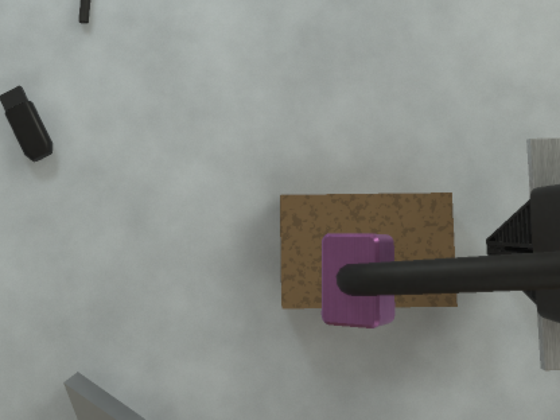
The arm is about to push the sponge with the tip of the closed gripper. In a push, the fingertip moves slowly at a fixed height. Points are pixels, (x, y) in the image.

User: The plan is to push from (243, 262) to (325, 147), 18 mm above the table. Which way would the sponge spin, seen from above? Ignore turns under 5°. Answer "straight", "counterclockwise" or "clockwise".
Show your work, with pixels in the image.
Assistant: In the image, it goes mostly up.
The center of mass is at (364, 249).
The push's line passes left of the center of mass.
Pushing up, left of the center of mass, turns it clockwise.
Answer: clockwise
